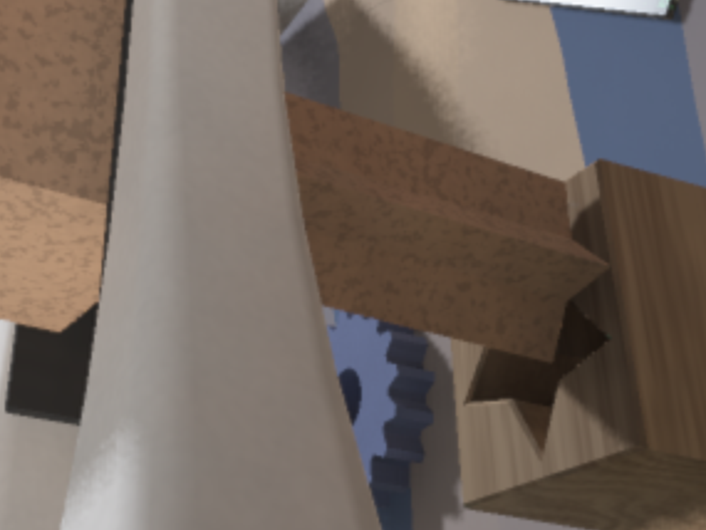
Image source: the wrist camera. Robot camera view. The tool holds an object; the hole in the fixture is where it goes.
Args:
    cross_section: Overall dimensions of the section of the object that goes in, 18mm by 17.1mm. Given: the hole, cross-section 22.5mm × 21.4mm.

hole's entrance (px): (526, 338)
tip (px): (546, 274)
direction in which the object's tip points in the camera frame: [0.90, 0.27, 0.35]
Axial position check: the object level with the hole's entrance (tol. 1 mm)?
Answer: yes
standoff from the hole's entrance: 0.9 mm
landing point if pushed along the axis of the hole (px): (554, 276)
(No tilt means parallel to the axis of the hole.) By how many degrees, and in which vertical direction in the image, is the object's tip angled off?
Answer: 2° down
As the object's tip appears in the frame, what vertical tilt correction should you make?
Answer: Tip tilted up
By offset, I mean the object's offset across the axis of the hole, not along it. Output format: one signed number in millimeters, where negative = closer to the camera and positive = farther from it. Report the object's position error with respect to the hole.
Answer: -2.5
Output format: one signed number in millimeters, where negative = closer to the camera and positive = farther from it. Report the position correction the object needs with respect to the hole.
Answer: 2.5
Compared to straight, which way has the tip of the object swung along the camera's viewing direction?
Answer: Away from the camera
